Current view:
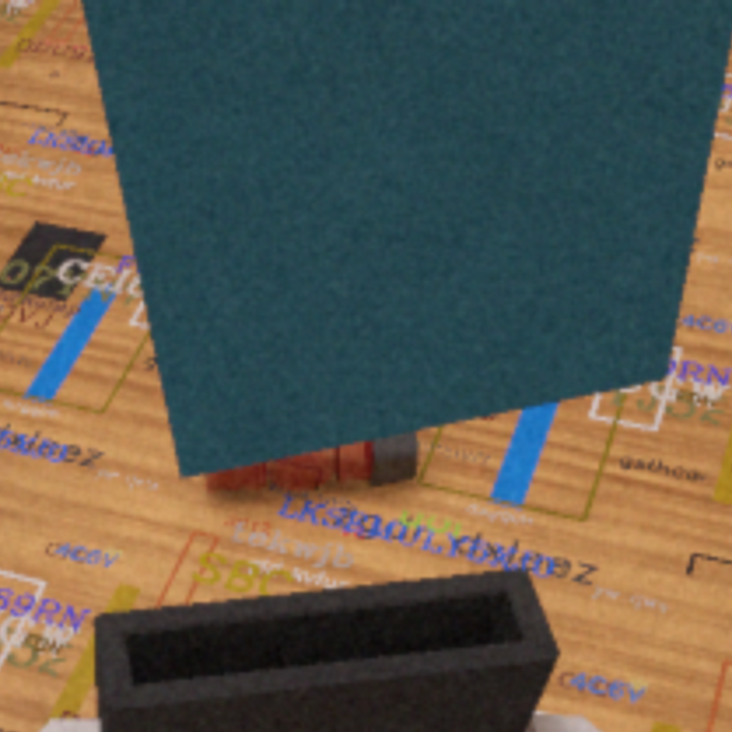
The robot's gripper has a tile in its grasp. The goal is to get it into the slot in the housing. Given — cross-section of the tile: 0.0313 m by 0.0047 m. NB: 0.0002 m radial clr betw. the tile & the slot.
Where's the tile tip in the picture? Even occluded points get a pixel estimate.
(411, 408)
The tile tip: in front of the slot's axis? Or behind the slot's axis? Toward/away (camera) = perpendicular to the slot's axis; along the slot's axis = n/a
Behind
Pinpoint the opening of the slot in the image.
(324, 636)
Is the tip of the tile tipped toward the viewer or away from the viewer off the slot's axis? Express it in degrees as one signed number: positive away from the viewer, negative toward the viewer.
3
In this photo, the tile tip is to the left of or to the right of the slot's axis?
Right
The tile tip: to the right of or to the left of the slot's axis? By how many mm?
3 mm right
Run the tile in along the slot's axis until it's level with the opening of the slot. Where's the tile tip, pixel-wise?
(359, 633)
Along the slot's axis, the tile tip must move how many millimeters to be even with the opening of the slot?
23 mm
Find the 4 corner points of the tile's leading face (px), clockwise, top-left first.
(173, 431), (644, 333), (666, 382), (181, 481)
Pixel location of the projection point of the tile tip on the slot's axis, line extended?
(369, 410)
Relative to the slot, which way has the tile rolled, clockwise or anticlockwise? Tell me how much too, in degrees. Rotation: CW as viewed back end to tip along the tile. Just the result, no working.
3° clockwise
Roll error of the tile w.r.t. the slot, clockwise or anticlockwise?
Clockwise
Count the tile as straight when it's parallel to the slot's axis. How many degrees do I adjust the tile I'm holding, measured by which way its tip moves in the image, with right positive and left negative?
-10°
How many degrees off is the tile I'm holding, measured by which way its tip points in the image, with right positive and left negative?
10°
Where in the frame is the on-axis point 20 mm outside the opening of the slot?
(362, 444)
